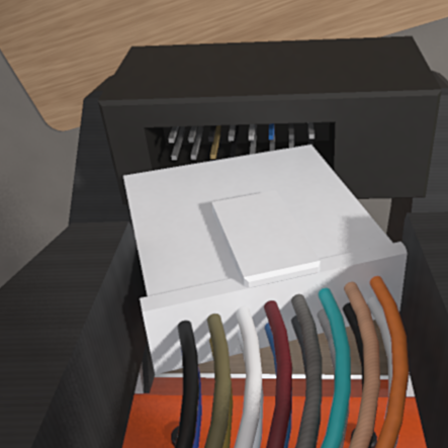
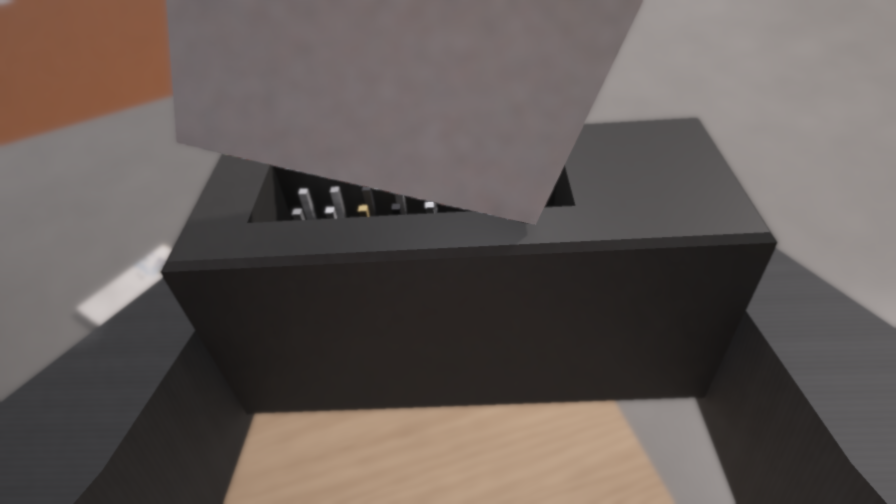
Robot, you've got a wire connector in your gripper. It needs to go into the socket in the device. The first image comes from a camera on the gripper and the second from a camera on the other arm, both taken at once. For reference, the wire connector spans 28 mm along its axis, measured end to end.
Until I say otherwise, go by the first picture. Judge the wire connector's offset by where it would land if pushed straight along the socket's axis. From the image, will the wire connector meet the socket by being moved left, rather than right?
No
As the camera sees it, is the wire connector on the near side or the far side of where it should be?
the far side
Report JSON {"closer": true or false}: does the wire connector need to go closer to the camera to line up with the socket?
{"closer": true}
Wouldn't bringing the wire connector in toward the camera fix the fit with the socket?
Yes
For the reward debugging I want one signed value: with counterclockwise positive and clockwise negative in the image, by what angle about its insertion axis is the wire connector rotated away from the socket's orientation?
-1.7°
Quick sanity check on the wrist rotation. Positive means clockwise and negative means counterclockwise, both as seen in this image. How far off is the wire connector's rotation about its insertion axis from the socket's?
1.7°
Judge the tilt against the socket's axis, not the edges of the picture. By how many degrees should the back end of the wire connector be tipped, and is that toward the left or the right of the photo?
18.1°, toward the left.
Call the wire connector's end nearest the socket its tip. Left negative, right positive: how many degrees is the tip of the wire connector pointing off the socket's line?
-18.1°
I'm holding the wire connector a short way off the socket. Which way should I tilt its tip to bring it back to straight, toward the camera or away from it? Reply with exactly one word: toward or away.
toward
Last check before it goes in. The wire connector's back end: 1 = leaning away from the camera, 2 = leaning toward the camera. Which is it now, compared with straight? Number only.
2
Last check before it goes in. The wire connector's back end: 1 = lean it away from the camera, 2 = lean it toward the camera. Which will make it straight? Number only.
1
